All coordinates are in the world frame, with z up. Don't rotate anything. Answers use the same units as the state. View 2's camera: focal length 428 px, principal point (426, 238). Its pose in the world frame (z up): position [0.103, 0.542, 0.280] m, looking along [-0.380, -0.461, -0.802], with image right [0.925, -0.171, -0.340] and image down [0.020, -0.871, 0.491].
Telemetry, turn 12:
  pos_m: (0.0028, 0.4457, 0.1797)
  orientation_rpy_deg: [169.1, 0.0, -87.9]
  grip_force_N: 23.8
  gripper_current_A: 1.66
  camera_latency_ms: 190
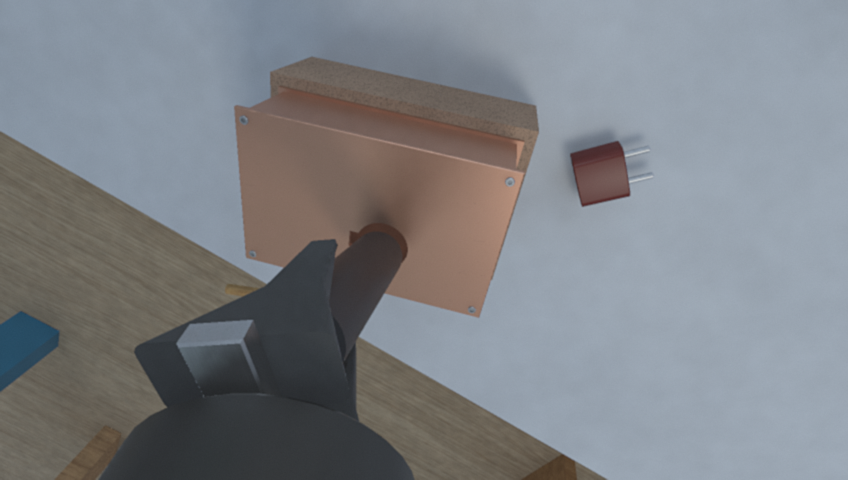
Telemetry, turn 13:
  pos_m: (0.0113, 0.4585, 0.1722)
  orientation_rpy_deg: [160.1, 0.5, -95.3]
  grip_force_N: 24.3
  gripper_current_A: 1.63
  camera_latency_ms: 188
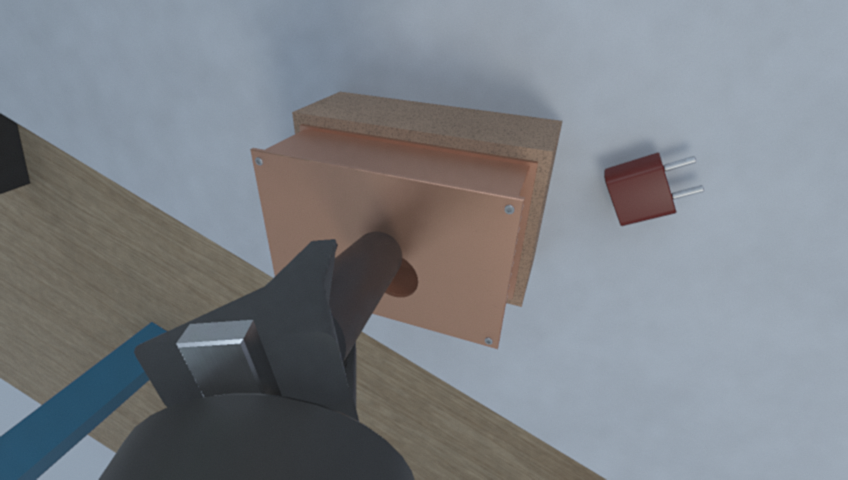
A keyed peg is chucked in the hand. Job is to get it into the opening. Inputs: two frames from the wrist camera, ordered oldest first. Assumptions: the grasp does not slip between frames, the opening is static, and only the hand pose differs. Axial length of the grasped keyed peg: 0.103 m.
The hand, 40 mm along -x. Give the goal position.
(-0.0287, 0.4585, 0.1722)

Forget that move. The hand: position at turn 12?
(0.0028, 0.4457, 0.1797)
